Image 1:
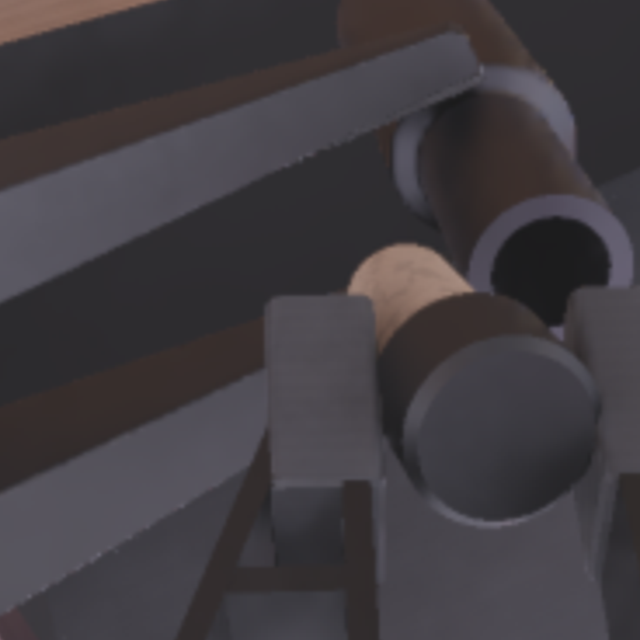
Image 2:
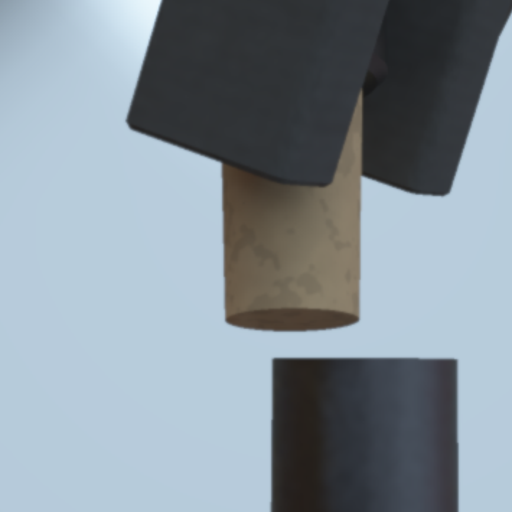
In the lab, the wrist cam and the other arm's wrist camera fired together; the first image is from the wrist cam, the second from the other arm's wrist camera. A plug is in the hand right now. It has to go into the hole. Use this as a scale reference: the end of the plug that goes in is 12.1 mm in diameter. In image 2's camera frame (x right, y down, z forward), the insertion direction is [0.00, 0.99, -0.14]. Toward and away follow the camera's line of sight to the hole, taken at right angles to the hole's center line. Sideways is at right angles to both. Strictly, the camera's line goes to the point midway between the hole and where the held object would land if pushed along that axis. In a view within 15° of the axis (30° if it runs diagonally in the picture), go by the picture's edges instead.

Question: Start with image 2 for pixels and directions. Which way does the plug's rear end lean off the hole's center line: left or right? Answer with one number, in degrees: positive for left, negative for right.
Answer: 1
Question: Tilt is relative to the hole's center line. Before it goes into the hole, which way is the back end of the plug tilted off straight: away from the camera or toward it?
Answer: The back end is tilted 8° away from the camera.
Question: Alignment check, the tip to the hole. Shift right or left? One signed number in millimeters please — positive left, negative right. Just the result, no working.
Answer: -6.3
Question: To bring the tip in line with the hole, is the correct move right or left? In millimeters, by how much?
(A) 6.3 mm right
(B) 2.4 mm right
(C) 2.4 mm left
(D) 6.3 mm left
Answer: A
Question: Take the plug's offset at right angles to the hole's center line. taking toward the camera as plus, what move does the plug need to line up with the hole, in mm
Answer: -14.4 mm
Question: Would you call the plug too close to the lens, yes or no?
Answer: Yes
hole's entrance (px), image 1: [551, 272]
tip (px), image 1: [402, 298]
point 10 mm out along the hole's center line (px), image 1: [574, 315]
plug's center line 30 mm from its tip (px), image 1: [496, 422]
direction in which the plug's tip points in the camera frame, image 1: [-0.20, -0.30, 0.93]
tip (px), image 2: [292, 320]
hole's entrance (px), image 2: [364, 358]
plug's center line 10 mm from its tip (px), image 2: [291, 204]
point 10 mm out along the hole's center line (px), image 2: [364, 250]
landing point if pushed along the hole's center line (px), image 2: [292, 356]
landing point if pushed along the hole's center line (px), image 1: [397, 285]
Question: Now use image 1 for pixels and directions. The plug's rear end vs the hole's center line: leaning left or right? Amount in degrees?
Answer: right, 8°
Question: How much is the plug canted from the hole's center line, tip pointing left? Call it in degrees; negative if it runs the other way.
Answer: 8
